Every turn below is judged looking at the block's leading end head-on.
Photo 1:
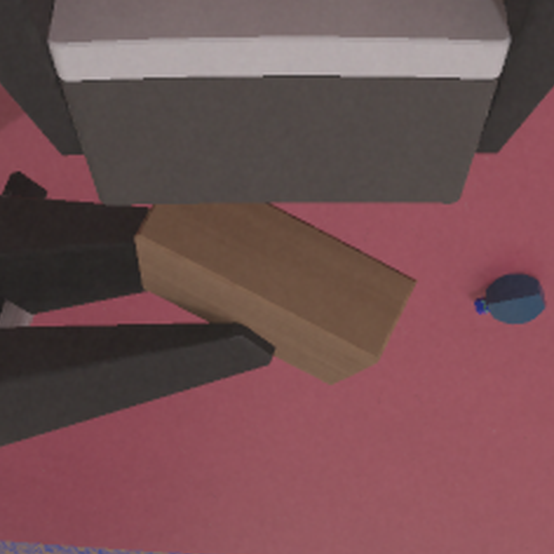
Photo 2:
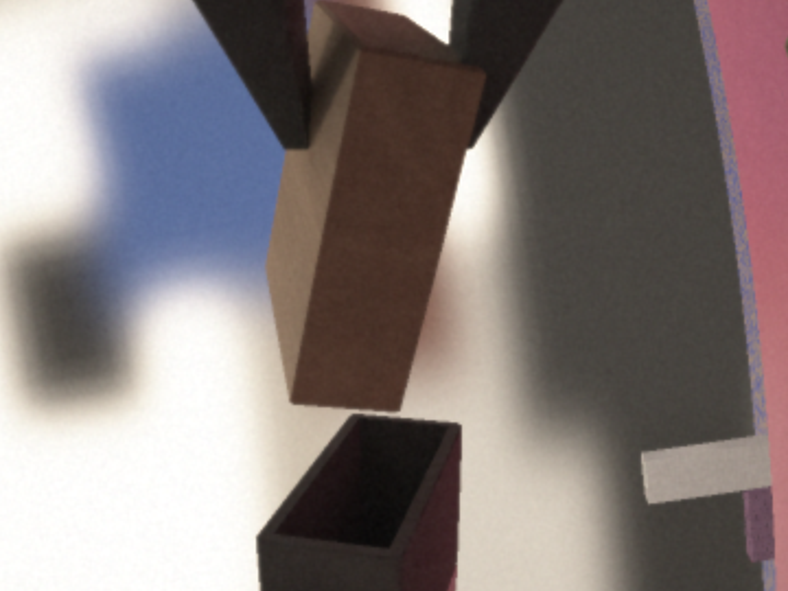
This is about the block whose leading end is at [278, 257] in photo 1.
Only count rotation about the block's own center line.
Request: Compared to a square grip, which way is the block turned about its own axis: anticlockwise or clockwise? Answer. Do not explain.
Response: Clockwise
